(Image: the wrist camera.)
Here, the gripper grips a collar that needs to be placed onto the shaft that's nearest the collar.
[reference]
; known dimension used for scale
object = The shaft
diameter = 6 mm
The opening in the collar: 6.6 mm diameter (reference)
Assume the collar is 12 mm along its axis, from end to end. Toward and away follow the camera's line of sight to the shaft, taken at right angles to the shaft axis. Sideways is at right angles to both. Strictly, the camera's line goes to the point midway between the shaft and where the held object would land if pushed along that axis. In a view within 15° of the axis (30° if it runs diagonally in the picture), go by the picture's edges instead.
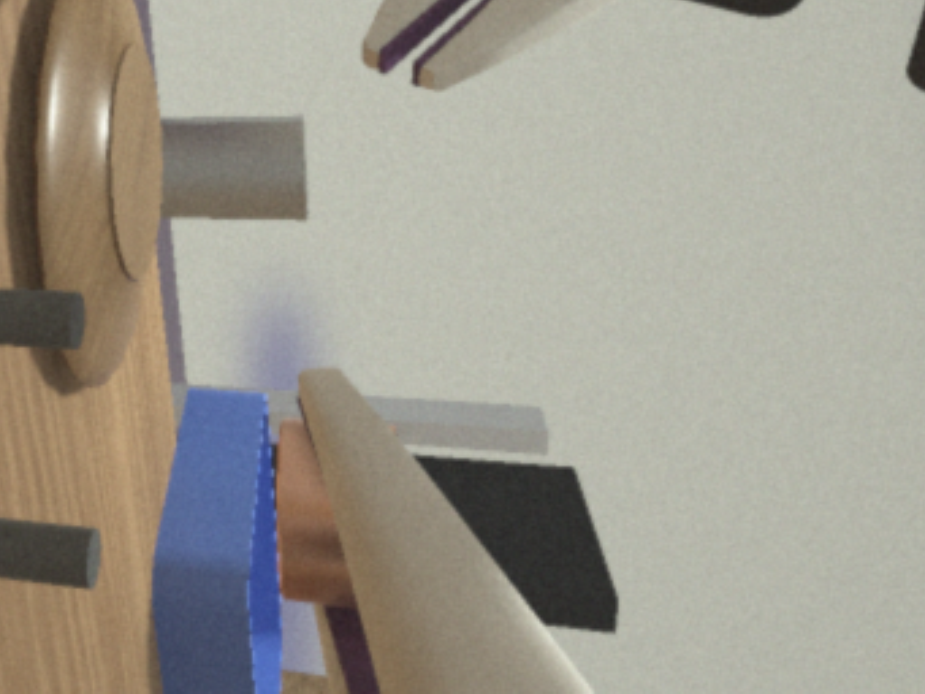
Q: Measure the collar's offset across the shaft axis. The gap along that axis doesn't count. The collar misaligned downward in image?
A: No

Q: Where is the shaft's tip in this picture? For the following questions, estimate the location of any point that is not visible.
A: (94,558)

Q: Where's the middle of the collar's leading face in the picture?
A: (282,505)

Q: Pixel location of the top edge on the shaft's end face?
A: (96,528)

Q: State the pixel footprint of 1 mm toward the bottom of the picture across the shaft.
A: 10.3

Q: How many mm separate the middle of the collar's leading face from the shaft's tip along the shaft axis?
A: 20.4 mm

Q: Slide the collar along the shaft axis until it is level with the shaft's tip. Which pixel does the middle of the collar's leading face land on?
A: (103,487)

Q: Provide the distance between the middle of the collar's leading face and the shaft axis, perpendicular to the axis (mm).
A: 7.4 mm
